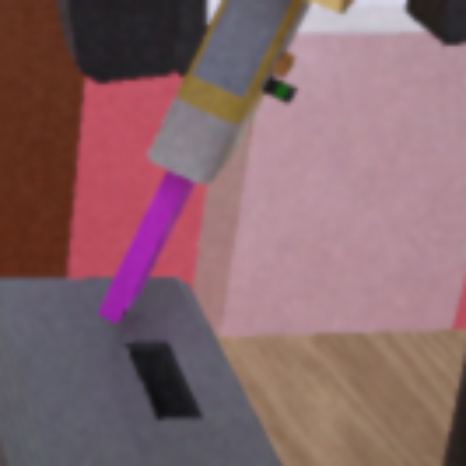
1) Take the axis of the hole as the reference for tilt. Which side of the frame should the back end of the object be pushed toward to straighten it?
Left
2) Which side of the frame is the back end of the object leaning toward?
Right
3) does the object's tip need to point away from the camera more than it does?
yes
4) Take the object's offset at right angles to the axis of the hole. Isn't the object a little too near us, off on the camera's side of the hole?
No
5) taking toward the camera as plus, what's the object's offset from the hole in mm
-7.0 mm
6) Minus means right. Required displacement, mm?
-4.6 mm
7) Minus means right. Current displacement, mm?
4.6 mm
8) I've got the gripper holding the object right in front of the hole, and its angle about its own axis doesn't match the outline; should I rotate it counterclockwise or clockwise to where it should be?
Rotate it 31.4° counterclockwise.
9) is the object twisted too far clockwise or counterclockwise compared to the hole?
clockwise
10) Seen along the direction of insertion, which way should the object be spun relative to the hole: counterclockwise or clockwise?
It should be spun counterclockwise.
